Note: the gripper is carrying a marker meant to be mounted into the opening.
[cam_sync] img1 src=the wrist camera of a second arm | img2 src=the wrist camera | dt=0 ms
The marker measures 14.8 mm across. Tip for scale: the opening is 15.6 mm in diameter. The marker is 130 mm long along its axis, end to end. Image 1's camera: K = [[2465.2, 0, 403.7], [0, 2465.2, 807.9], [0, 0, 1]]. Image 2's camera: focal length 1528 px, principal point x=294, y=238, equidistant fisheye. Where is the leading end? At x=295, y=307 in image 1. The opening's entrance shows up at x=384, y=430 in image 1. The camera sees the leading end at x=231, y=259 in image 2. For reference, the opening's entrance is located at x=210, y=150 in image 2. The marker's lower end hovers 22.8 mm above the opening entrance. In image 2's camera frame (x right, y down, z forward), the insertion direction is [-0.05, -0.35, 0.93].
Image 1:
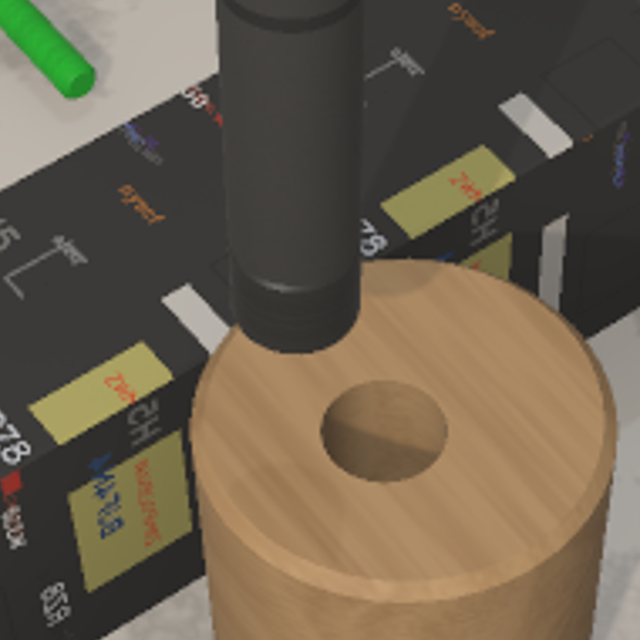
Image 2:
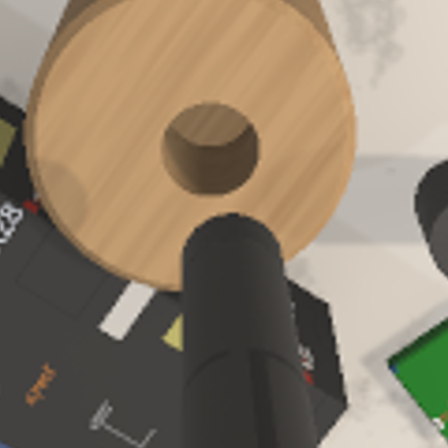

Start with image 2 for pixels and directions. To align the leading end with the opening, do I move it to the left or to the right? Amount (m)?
0.0028 m left

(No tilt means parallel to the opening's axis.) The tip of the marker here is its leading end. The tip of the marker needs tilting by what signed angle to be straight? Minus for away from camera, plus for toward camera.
+2°

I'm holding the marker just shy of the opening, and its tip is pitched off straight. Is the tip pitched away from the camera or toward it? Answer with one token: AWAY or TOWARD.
AWAY

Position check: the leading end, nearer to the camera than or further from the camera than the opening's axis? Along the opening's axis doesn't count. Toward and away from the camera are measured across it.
further

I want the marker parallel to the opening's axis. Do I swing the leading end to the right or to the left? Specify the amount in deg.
1° right
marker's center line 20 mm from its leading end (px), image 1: x=294, y=189
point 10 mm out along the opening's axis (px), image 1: x=384, y=379
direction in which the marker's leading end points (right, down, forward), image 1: [-0.03, 0.45, 0.89]
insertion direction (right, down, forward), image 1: [-0.01, 0.48, 0.88]
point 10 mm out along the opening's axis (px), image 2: x=210, y=169
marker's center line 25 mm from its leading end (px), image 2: x=237, y=323
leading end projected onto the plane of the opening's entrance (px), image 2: x=229, y=207
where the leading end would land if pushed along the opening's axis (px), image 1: x=302, y=429
